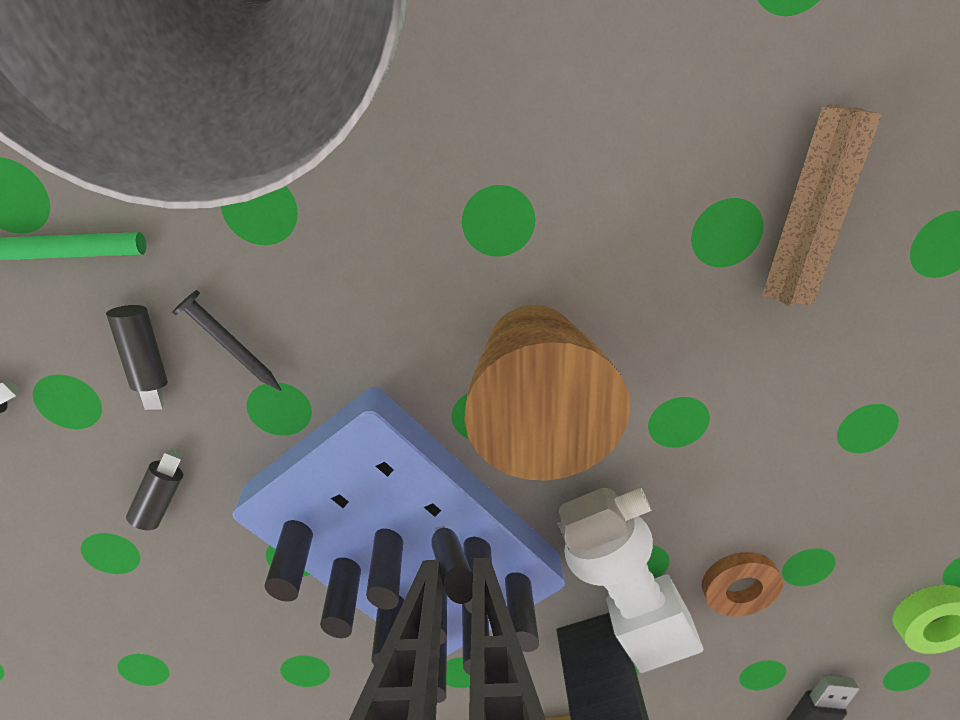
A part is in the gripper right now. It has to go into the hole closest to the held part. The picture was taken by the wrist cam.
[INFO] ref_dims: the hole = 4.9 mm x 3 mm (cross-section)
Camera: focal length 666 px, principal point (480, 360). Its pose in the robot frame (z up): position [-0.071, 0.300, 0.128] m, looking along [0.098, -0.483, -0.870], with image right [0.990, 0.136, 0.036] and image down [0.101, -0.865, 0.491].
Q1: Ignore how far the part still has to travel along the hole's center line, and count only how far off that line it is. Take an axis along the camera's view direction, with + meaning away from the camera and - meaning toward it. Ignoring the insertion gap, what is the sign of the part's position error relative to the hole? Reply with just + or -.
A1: -
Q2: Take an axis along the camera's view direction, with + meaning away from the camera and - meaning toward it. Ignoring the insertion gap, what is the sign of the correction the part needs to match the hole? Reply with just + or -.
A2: +
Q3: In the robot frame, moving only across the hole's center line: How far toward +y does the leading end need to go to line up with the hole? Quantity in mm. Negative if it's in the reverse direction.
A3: -1
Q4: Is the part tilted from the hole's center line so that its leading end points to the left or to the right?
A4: left
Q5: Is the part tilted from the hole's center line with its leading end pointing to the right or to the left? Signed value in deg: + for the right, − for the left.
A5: -9
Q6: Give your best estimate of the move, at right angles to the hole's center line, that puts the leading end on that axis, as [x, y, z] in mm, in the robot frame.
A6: [-2.3, -1.2, 0.0]
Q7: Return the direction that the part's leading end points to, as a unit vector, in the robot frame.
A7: [-0.12, -0.34, -0.93]
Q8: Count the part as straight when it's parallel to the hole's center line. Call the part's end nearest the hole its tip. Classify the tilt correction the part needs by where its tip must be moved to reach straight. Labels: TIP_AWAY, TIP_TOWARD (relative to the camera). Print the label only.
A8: TIP_TOWARD
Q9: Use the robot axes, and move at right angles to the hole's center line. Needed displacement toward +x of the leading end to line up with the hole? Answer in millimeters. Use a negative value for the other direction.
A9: -2
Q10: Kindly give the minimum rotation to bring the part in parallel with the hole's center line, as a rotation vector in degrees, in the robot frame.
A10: [20, -7, 0]
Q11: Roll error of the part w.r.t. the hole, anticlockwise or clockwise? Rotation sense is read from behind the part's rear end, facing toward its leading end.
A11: clockwise
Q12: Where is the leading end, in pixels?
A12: (441, 532)
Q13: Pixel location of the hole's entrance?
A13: (433, 509)
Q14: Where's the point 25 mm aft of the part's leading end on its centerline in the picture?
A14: (458, 580)
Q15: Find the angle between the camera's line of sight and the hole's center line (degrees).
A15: 42 degrees
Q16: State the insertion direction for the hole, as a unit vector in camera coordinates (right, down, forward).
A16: [-0.04, -0.49, 0.87]
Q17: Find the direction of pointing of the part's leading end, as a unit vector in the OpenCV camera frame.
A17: [-0.20, -0.18, 0.96]
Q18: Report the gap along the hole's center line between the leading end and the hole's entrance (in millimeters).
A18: 10 mm
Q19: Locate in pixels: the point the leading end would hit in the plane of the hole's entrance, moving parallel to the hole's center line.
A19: (442, 506)
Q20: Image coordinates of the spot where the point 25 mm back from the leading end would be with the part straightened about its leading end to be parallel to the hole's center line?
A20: (440, 611)
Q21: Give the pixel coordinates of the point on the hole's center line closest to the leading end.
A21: (432, 535)
